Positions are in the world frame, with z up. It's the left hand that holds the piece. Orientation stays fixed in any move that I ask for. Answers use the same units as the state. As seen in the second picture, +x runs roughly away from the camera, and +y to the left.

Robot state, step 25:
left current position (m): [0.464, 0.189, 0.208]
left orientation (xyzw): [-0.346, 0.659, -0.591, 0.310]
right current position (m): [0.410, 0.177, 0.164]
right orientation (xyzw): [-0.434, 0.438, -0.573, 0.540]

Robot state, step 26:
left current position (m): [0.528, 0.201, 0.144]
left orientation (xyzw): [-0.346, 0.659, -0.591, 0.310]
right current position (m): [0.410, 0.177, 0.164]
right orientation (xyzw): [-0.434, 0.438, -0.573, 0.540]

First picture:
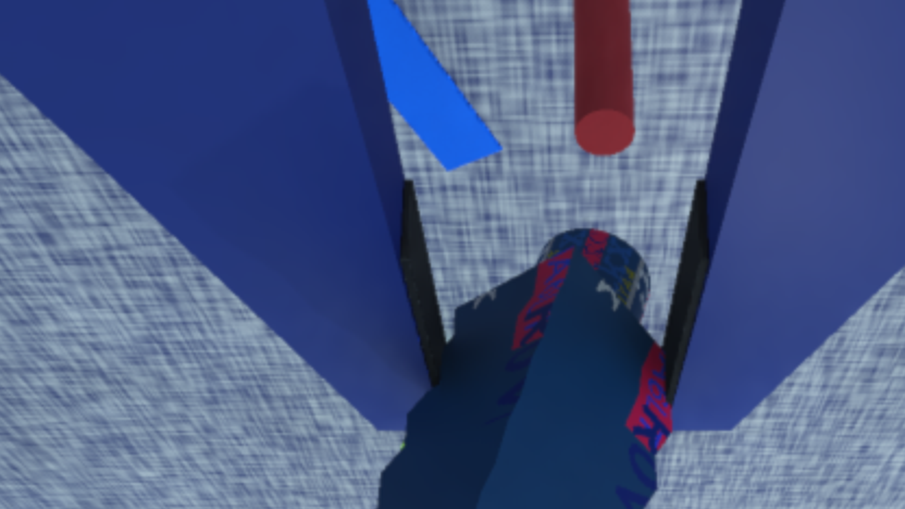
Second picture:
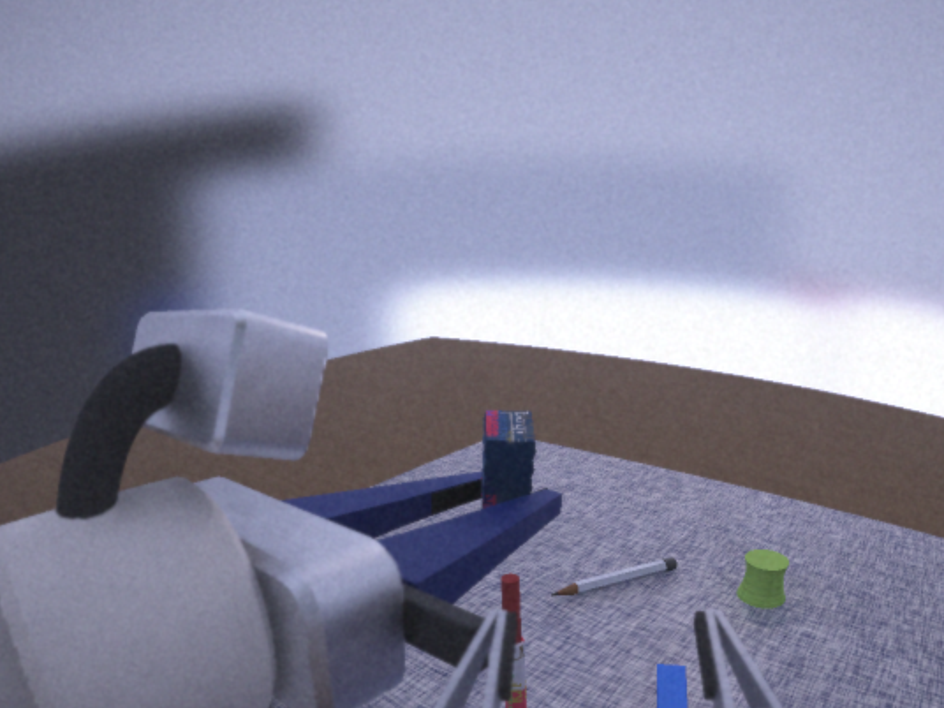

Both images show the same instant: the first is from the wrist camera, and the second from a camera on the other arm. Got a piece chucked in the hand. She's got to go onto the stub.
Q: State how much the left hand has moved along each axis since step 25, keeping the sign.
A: [0.064, 0.012, -0.064]
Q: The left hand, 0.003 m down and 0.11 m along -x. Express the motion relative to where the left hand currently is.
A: [-0.110, 0.000, -0.003]
